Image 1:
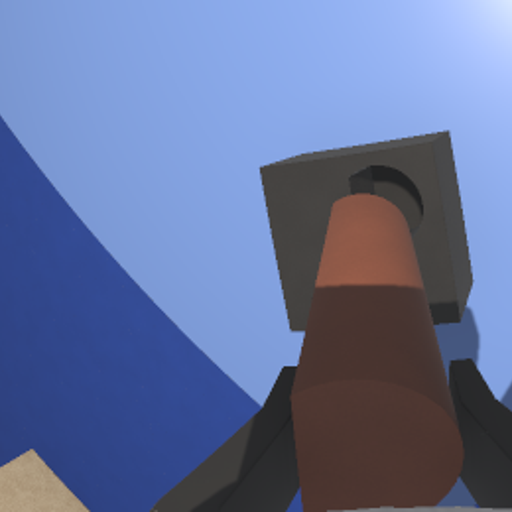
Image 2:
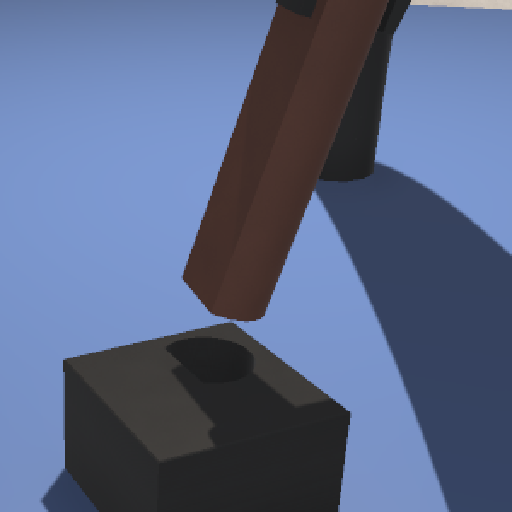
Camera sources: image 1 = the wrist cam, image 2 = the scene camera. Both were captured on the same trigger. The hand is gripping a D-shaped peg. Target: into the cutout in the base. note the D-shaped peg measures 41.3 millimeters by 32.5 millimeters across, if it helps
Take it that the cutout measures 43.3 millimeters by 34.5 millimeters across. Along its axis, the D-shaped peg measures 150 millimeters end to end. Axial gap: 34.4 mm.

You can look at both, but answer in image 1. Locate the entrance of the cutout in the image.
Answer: (379,208)
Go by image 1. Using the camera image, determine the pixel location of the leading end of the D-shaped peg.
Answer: (362,239)
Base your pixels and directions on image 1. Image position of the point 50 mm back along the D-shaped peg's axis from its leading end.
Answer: (361,282)
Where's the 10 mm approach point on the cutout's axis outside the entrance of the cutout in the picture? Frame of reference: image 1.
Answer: (373,213)
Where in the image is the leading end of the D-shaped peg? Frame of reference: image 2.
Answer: (219,298)
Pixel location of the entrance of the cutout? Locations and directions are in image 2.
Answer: (207,359)
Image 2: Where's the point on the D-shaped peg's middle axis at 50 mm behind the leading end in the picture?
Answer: (257,195)
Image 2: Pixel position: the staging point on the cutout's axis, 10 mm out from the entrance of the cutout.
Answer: (208,340)
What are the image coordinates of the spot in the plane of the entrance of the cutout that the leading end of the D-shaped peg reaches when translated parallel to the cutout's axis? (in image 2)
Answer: (215,365)
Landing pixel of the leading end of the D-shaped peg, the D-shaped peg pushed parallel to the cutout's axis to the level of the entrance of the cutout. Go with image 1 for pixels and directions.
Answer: (382,221)
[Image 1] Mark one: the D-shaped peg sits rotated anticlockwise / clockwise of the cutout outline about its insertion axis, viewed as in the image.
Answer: clockwise
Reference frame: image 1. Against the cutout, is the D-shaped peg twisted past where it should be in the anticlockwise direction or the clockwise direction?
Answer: clockwise
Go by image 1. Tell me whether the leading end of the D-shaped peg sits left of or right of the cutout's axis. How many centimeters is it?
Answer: right, 0.15 cm
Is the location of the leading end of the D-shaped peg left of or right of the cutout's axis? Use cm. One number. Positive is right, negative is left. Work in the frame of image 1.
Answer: 0.15
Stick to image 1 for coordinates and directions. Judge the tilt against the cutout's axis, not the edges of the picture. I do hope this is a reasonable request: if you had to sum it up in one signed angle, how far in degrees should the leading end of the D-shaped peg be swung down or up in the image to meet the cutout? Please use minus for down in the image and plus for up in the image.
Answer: -2°
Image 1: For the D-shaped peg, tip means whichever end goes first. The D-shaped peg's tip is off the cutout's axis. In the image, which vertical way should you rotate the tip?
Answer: Down
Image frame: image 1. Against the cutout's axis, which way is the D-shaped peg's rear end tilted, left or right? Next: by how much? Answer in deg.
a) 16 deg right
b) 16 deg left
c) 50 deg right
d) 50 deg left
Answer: a
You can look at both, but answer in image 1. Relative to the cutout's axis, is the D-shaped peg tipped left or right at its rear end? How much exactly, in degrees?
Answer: right, 16 deg
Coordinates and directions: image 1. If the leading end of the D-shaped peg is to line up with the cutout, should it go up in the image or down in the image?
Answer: up
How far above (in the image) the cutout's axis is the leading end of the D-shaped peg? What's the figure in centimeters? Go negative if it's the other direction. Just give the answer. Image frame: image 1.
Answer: -0.63
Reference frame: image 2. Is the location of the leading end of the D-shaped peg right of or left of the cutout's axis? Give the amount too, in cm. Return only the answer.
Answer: right, 0.38 cm
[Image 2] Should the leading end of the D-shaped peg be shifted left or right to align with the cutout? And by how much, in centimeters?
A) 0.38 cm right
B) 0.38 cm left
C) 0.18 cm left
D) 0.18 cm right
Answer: B
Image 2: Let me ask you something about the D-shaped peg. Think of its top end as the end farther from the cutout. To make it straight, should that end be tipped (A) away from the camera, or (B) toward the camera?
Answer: B
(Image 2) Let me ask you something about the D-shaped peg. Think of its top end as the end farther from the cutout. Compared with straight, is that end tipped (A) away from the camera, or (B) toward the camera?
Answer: A
